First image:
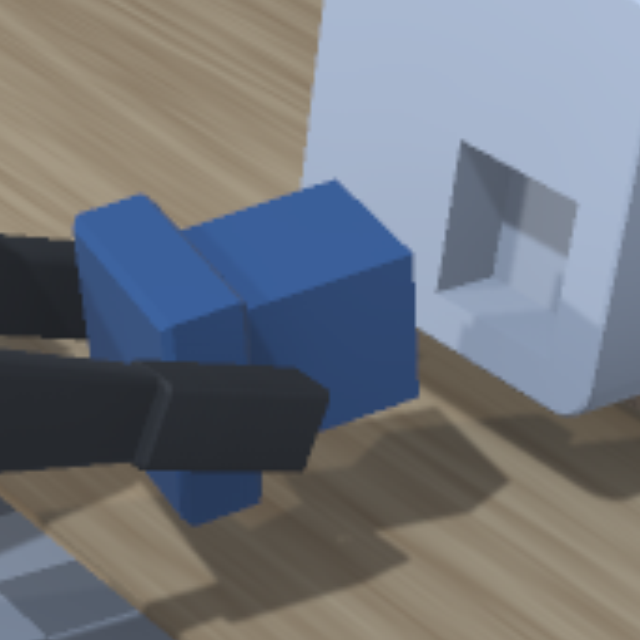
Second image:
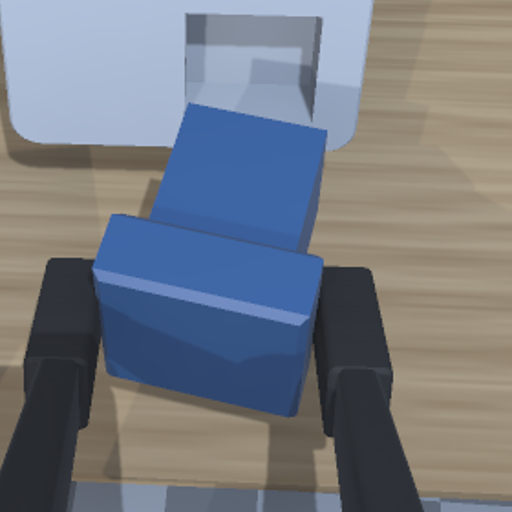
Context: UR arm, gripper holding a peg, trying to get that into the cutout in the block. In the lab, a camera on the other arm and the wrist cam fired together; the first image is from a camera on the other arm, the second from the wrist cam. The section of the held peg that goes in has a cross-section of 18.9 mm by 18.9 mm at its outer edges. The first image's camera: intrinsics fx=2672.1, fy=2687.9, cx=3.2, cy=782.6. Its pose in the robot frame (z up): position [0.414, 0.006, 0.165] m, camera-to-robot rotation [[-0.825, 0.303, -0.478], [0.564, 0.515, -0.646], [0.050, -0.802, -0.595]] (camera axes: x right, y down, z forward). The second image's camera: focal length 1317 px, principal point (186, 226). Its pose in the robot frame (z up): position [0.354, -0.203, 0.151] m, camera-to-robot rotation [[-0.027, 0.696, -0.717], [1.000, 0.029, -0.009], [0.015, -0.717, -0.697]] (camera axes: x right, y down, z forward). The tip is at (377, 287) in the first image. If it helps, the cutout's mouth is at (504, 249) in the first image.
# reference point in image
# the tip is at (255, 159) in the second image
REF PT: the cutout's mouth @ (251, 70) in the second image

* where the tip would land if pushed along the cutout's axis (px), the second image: (253, 70)
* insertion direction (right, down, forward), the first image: [0.82, -0.30, 0.48]
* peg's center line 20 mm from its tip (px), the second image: (219, 278)
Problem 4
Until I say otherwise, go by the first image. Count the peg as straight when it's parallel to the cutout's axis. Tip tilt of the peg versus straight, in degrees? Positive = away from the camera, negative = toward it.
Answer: -18°
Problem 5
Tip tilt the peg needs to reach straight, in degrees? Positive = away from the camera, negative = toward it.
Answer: +18°
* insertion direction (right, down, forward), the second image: [0.03, -0.70, 0.72]
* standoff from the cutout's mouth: 20.2 mm
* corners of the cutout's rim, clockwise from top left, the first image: (460, 139), (578, 202), (548, 360), (436, 293)
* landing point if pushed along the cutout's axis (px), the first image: (506, 250)
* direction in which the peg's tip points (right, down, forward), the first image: [0.92, -0.34, 0.18]
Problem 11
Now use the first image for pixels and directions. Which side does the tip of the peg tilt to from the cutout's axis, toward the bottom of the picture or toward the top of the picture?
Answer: up
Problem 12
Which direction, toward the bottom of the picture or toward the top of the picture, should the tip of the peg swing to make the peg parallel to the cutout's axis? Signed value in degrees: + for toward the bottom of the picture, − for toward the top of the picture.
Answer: +3
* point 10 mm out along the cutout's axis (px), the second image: (251, 112)
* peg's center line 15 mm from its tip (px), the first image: (258, 328)
